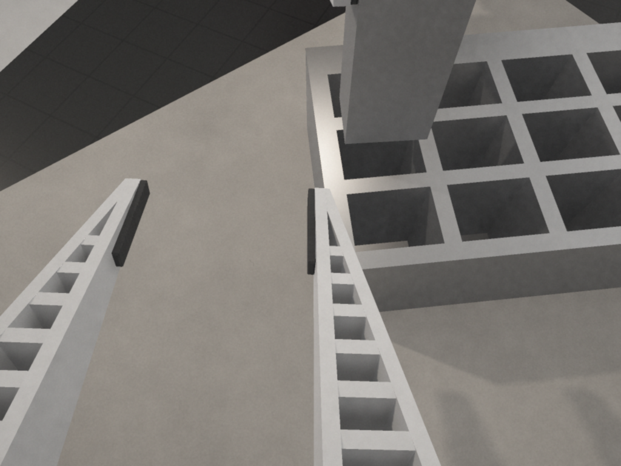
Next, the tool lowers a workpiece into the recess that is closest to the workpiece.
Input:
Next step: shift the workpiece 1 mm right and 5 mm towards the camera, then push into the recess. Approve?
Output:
No. Roll the workpiece 2 deg counterclockwise, as seen from its upper end. Then make that move, and guide it straight in.
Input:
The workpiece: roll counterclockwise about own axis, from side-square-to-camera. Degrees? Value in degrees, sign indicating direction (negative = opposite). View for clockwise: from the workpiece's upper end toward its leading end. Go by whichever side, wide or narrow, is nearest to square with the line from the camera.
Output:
16
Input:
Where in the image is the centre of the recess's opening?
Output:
[380, 150]
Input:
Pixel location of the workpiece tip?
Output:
[381, 119]
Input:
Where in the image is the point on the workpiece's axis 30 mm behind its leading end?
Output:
[399, 32]
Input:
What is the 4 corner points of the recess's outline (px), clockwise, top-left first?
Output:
[336, 130], [414, 123], [426, 172], [344, 180]
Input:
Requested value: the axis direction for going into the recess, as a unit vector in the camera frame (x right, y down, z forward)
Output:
[0.01, 0.44, 0.90]
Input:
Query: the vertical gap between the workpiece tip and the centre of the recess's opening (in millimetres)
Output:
9 mm
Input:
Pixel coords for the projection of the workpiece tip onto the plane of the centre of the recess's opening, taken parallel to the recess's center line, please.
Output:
[378, 137]
